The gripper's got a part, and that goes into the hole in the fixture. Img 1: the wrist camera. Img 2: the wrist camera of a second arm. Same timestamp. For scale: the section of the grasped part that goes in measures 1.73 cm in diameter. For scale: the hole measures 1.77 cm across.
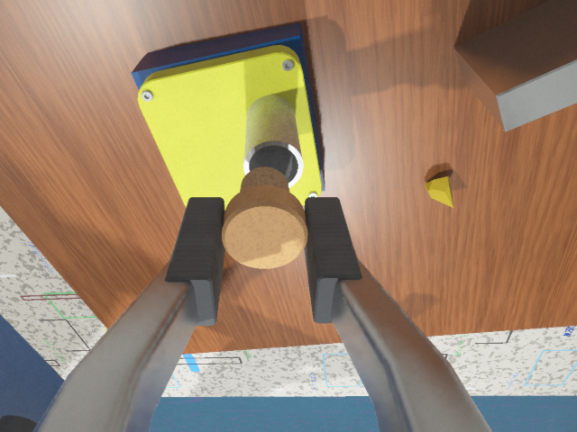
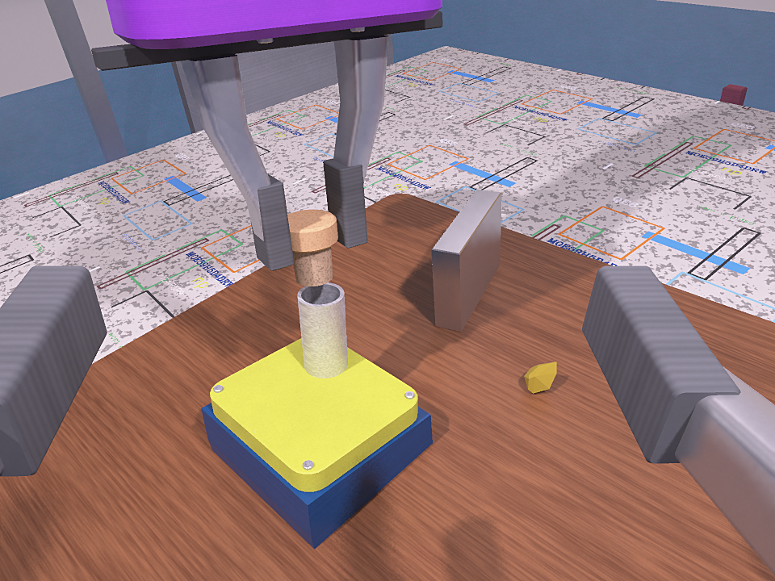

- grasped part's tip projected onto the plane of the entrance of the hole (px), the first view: (264, 171)
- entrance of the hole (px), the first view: (273, 167)
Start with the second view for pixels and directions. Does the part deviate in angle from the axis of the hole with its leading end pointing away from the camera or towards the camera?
towards
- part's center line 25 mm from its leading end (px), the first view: (264, 233)
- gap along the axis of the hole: 10 mm
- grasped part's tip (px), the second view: (314, 277)
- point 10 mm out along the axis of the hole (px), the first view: (274, 183)
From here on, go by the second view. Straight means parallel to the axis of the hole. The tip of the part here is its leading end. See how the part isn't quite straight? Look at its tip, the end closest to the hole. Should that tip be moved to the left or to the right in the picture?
Left
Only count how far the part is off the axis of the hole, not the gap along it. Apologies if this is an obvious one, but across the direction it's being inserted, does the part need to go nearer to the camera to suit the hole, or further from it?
further
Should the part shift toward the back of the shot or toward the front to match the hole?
Toward the back
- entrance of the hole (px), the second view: (320, 294)
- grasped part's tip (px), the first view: (264, 188)
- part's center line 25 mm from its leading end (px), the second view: (308, 225)
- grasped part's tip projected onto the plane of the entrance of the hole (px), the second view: (316, 297)
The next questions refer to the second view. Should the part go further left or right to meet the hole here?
right
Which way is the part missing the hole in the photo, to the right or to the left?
It's missing it to the left.
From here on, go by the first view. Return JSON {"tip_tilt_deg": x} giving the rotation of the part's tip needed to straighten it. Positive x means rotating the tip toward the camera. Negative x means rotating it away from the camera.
{"tip_tilt_deg": 4}
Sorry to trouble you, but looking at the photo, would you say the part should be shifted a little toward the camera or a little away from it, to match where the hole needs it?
toward
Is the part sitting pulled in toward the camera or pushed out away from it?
Pushed out away from the camera, 2 mm.
